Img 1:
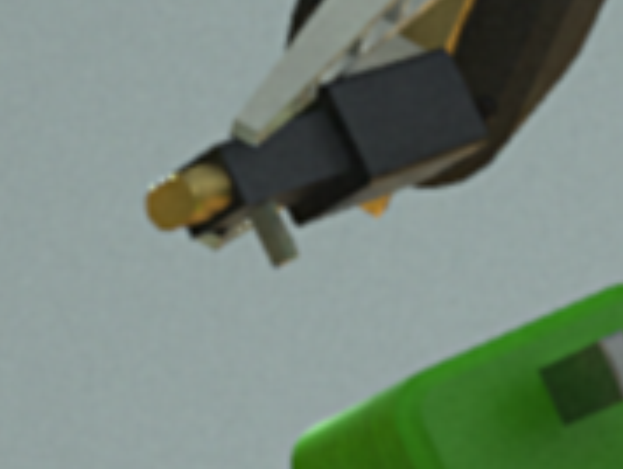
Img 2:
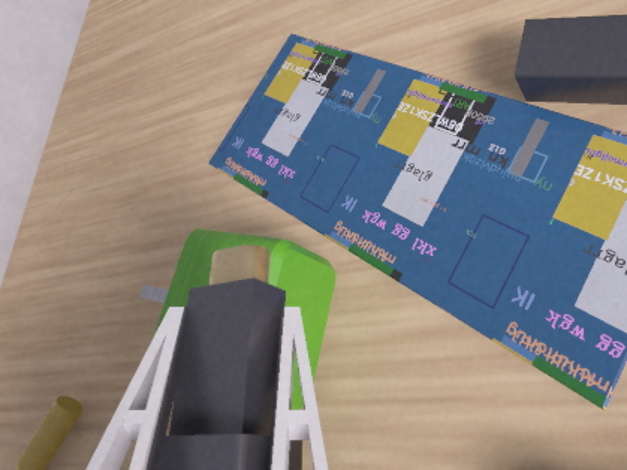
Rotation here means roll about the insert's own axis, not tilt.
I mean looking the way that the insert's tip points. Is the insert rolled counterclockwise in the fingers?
Yes
